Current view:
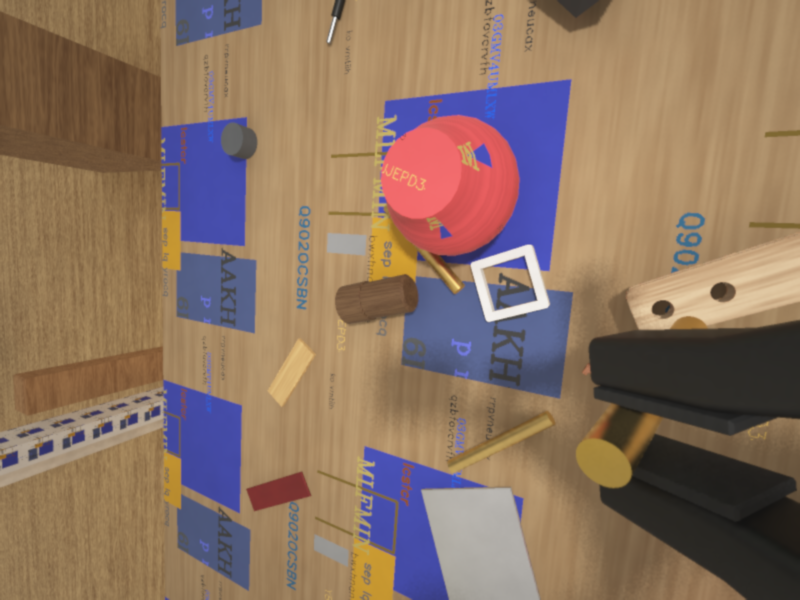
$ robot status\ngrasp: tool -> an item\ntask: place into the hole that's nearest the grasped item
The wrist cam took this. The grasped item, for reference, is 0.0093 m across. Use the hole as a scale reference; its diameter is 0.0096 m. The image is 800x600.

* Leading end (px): (689,330)
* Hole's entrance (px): (662,309)
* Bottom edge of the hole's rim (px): (662,319)
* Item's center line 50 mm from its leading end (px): (646,396)
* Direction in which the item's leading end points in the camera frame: [0.69, -0.25, 0.68]
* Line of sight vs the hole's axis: 8°
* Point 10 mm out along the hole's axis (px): (665,311)
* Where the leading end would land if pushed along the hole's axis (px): (660,305)

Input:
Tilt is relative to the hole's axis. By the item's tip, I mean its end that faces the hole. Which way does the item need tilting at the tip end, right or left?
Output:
Left

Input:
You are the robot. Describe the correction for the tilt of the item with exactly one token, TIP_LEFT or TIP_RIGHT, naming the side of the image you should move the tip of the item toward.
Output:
TIP_LEFT

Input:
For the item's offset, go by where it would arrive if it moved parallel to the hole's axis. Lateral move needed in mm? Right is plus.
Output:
1.1 mm

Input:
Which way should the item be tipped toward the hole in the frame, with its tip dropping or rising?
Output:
dropping

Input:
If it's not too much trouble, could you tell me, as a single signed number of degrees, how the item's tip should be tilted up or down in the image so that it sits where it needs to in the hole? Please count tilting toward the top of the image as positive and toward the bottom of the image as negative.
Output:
-11°

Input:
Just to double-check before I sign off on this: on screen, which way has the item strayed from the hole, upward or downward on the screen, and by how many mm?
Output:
Upward, 2.1 mm
